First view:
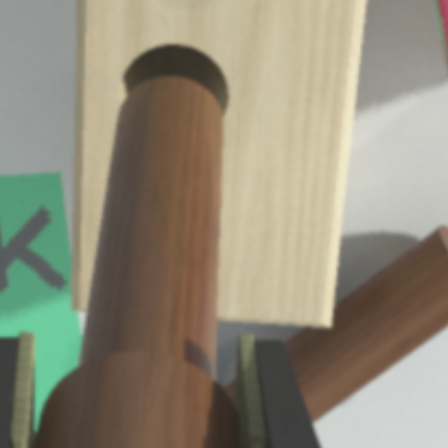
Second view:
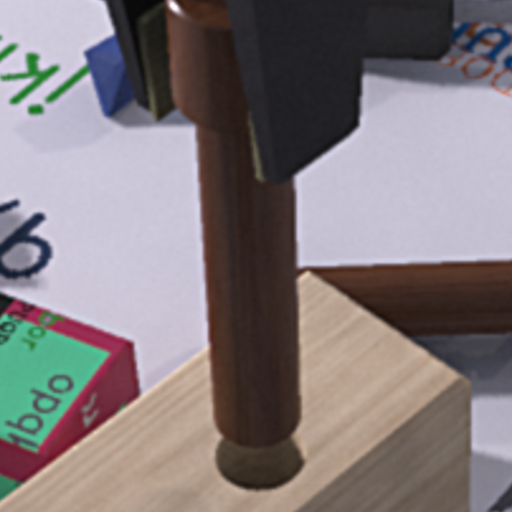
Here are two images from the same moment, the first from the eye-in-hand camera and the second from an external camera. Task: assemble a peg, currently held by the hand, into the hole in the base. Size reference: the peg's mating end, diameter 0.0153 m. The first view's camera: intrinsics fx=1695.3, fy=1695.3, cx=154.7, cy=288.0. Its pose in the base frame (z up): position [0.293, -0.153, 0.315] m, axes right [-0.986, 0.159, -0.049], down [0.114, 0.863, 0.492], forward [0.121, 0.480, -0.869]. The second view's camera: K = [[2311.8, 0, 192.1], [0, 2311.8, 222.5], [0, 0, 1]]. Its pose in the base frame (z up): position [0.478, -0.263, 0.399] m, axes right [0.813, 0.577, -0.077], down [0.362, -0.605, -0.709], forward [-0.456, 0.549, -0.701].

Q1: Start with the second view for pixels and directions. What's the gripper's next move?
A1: It's lined up and straight, so guide it straight in.
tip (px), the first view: x=170, y=125
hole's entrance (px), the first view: x=174, y=95
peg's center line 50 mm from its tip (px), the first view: x=151, y=315
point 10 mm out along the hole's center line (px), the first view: x=171, y=123
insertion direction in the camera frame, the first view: [0.05, -0.49, 0.87]
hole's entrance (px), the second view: x=260, y=455
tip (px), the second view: x=257, y=414
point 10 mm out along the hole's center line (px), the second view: x=257, y=418
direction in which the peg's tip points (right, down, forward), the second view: [0.05, 0.73, 0.68]
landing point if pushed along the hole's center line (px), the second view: x=260, y=455
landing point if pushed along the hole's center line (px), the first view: x=173, y=95
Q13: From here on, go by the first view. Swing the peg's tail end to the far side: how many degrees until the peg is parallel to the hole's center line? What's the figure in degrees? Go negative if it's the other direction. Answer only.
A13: -2
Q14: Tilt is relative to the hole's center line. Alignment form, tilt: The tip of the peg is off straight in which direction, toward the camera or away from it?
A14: The tip is off straight by 2° toward the camera.
